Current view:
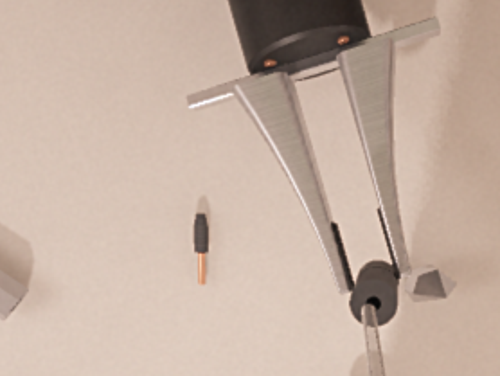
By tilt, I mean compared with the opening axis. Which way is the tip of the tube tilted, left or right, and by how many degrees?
Left, 5.0 degrees
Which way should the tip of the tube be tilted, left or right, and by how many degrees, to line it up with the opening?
Right, 5.0 degrees
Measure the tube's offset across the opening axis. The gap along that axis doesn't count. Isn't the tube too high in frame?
Yes
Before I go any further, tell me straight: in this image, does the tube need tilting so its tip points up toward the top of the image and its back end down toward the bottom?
No
